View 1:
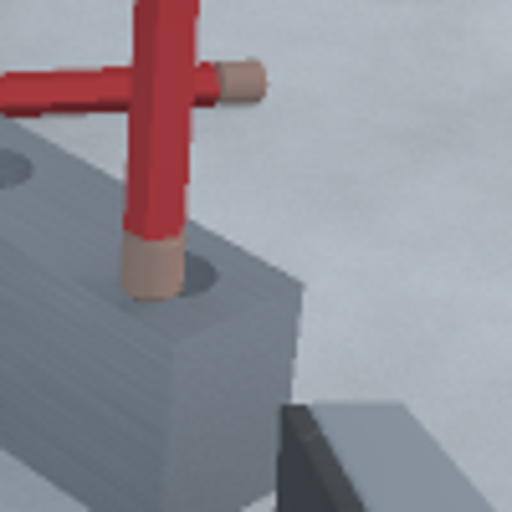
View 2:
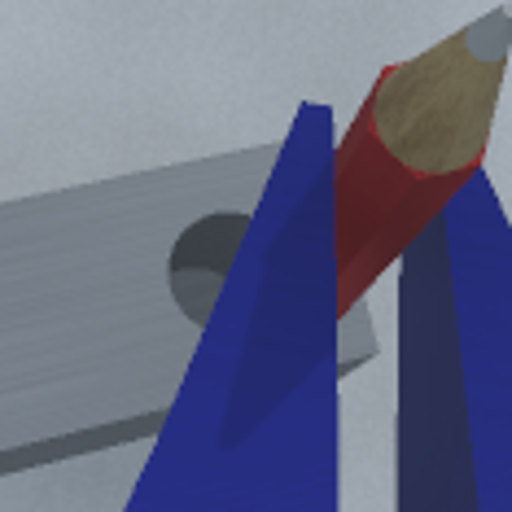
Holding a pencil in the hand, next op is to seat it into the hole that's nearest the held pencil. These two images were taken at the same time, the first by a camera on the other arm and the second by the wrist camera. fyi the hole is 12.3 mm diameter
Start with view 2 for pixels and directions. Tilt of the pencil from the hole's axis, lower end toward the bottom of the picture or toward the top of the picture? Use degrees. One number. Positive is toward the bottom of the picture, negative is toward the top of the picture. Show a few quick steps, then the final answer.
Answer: Lower end at (278, 326)
50 mm back along its center line: (363, 210)
If it were straight, that would be at (392, 216)
The difference has a component of 4.8 px toward the top of the picture
At about 13.83 px/mm, that's 4.8 / 13.83 = 0.3 mm
Its top leans asin(0.3 / 50) = 0° that way
=> 0
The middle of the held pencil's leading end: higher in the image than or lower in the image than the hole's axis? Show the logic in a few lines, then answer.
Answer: Lower end at (278, 326), hole at (229, 272)
Gap along the axis ≈ 1.1 mm
Pushed straight in, it lands at (276, 328)
Its miss has a component of 54.3 px toward the bottom of the picture
Scale that way ≈ 10.03 px/mm
Offset = 54.3 / 10.03 = 5.4 mm
=> Lower
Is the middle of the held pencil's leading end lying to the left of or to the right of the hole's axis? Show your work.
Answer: Lower end at (278, 326), hole at (229, 272)
Gap along the axis ≈ 1.1 mm
Pushed straight in, it lands at (276, 328)
Its miss has a component of 47.8 px right
Scale that way ≈ 10.02 px/mm
Offset = 47.8 / 10.02 = 4.8 mm
=> Right
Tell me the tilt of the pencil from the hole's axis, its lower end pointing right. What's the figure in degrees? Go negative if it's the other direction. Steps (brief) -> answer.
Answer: Lower end at (278, 326)
50 mm back along its center line: (363, 210)
If it were straight, that would be at (392, 216)
The difference has a component of 28.3 px left
At about 13.83 px/mm, that's 28.3 / 13.83 = 2.0 mm
Its top leans asin(2.0 / 50) = 2° that way, so its lower end points right
=> +2
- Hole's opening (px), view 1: (169, 272)
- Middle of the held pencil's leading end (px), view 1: (150, 291)
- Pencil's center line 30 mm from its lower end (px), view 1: (163, 72)
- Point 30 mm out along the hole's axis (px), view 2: (278, 204)
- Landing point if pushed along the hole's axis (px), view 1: (150, 299)
